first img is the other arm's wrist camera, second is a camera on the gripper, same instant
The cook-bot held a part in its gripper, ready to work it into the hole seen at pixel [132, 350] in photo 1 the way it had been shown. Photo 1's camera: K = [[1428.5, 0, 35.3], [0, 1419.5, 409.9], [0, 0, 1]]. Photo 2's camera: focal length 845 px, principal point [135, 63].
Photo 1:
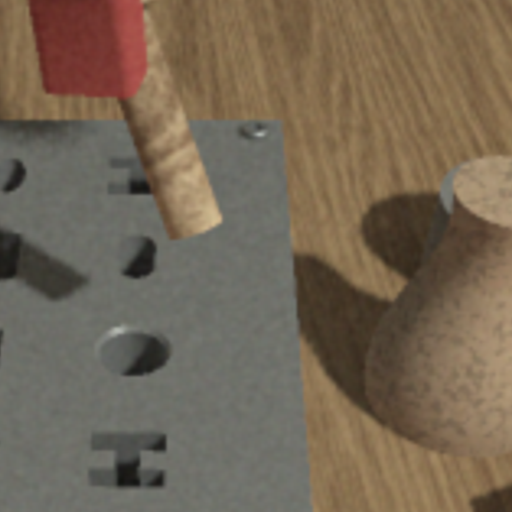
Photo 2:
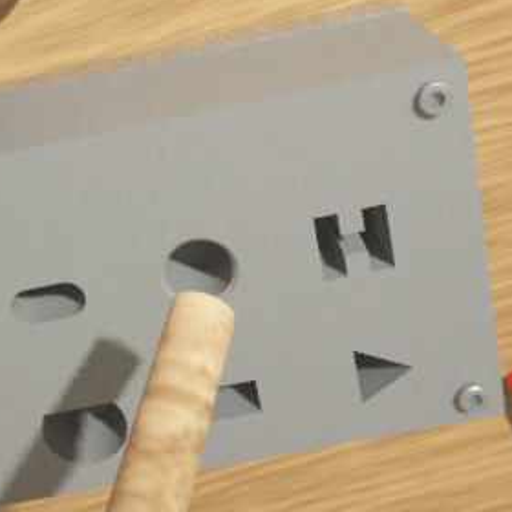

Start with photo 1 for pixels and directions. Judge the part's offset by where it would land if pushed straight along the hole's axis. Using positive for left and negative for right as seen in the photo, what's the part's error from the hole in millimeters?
-10.2 mm
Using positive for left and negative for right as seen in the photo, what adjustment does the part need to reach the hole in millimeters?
+10.2 mm
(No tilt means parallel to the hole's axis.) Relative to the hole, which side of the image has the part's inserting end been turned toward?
Right
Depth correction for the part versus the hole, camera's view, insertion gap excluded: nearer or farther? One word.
farther
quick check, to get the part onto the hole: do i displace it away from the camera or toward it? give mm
away from the camera, 0.7 mm
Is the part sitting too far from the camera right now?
No
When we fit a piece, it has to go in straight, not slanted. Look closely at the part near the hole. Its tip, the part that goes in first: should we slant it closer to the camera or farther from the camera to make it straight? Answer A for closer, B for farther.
B
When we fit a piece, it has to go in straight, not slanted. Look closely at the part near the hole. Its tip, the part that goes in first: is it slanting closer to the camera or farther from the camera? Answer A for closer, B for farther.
A
